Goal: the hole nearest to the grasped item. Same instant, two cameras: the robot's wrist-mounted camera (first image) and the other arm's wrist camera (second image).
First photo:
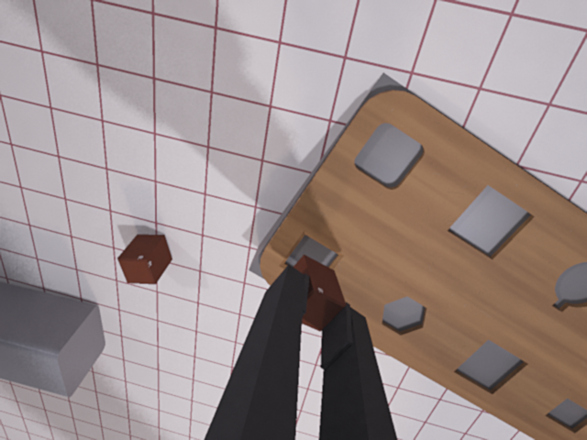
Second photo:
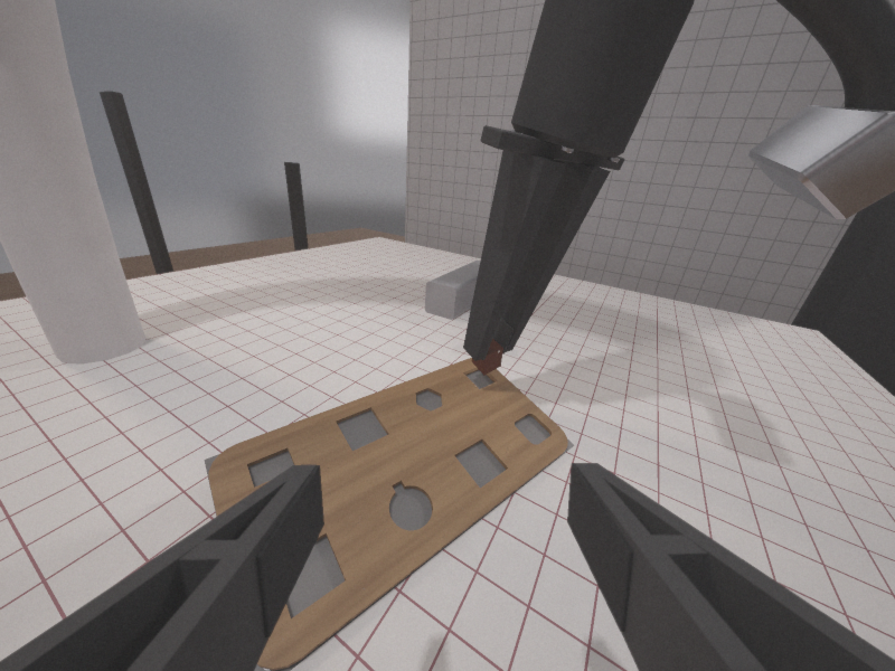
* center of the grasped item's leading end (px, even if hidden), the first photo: (307, 274)
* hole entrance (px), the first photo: (311, 260)
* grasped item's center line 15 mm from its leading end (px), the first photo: (314, 302)
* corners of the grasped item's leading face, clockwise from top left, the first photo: (303, 255), (331, 269), (310, 292), (283, 279)
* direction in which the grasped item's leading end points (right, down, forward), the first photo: [-0.13, -0.54, 0.83]
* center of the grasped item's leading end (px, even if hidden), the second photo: (486, 364)
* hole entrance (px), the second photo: (480, 377)
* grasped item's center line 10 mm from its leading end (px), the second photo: (486, 355)
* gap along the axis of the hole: 11.6 mm
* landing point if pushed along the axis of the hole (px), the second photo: (481, 376)
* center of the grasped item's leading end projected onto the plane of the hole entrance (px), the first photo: (308, 259)

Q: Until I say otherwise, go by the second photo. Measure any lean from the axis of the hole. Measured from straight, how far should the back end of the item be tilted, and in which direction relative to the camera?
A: 13°, away from the camera

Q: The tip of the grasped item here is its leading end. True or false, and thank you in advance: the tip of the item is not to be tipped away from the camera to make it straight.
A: True

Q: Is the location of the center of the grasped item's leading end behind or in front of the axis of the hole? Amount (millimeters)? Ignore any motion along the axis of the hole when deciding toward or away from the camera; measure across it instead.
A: 0.8 mm behind

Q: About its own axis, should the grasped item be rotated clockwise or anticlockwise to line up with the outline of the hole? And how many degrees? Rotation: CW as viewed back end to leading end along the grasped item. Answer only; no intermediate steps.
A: 4° anticlockwise

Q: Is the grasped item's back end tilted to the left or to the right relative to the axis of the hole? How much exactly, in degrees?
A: 9° left

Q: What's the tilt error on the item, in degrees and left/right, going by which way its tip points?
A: 9° right

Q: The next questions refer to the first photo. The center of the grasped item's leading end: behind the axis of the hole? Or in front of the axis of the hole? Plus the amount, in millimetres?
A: 0.5 mm in front

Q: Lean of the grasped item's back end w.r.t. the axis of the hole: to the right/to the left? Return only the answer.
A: right

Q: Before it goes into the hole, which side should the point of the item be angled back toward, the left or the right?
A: It should be angled back toward the right.
